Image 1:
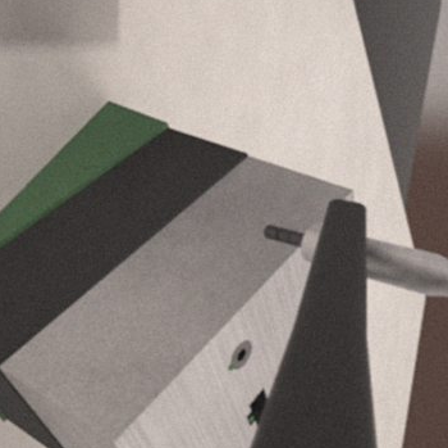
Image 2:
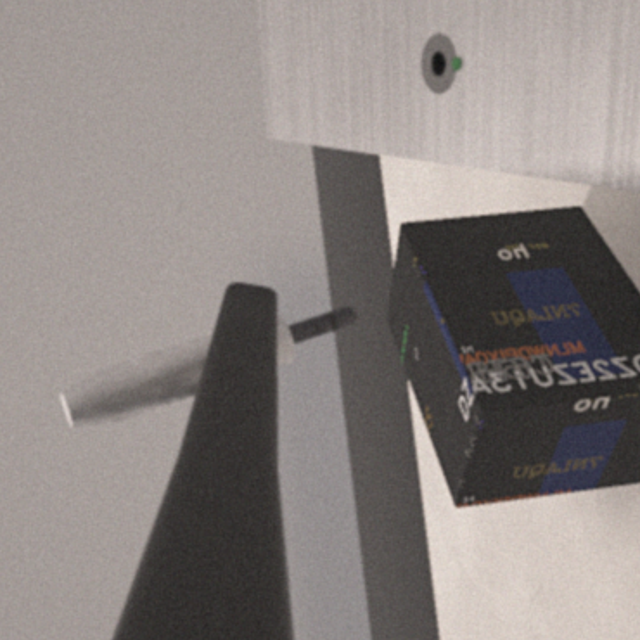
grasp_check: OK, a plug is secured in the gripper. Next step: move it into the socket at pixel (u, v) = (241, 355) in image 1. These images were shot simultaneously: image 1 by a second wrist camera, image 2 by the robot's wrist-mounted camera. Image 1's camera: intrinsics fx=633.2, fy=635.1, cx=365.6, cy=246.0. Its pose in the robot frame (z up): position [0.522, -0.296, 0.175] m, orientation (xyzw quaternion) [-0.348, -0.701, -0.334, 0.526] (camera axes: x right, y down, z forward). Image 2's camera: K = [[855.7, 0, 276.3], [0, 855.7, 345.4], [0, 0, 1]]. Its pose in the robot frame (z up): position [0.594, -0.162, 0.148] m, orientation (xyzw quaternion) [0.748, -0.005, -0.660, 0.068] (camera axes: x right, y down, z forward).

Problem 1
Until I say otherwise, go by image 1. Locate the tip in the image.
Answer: (266,231)
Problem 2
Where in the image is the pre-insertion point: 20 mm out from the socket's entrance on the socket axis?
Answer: (297,383)
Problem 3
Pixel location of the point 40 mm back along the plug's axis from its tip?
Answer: (410,269)
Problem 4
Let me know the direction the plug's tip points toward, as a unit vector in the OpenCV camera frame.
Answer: [-0.85, -0.22, 0.49]
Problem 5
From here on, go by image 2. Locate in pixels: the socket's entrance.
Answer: (438,64)
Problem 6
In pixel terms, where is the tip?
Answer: (352,314)
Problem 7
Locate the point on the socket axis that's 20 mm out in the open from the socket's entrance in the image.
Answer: (325,73)
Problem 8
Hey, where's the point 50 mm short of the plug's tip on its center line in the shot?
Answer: (79,405)
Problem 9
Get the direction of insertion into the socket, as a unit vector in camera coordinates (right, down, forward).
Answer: [0.89, -0.20, 0.41]
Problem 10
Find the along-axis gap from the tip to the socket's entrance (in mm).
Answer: 10 mm
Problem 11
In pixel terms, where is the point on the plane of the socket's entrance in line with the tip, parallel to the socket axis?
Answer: (397,304)
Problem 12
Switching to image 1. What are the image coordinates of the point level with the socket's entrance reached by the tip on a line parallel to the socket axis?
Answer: (236,219)
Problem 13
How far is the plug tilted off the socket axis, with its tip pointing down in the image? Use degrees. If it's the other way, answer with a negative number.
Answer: 5
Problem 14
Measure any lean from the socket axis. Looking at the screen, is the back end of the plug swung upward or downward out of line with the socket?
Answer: upward
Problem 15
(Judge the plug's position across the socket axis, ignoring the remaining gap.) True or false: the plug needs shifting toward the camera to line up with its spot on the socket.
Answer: False
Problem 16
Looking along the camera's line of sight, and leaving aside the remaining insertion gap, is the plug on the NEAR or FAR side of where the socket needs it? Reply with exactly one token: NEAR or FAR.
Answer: NEAR
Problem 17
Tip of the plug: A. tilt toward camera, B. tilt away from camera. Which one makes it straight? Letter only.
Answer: A
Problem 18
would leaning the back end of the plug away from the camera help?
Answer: yes
